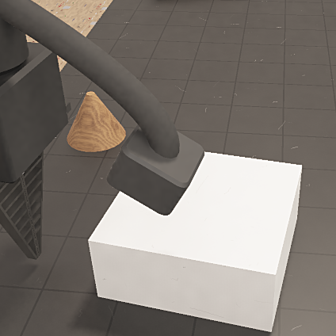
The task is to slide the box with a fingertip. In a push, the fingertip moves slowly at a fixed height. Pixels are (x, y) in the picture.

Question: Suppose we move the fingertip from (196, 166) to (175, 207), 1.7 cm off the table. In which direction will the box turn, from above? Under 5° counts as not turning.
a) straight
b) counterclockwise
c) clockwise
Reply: b
